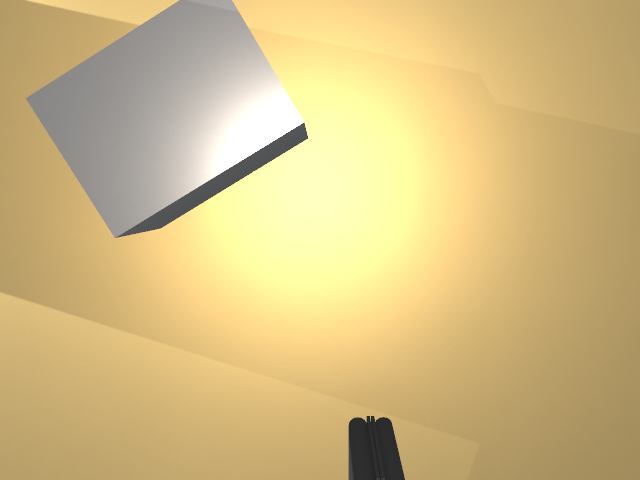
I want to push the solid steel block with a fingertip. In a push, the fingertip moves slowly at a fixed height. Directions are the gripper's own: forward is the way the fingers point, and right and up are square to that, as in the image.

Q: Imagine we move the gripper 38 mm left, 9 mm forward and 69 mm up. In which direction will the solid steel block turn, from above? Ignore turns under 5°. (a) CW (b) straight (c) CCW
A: b
